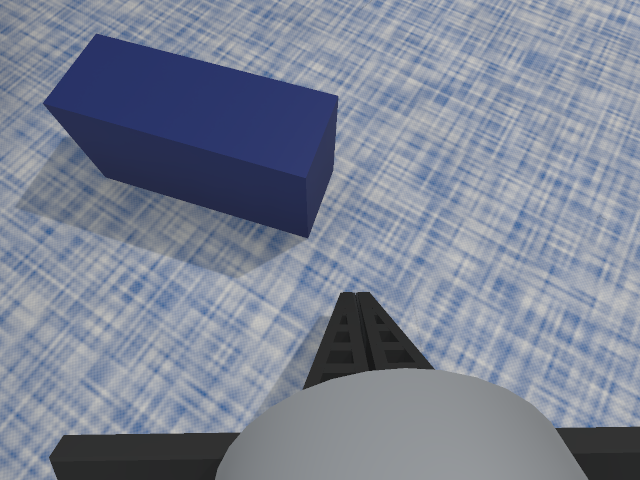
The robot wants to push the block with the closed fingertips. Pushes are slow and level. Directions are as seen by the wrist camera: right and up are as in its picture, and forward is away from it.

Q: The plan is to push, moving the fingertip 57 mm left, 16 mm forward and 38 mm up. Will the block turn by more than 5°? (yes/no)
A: no

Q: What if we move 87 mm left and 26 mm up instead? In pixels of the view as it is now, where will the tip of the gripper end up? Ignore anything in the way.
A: (109, 226)
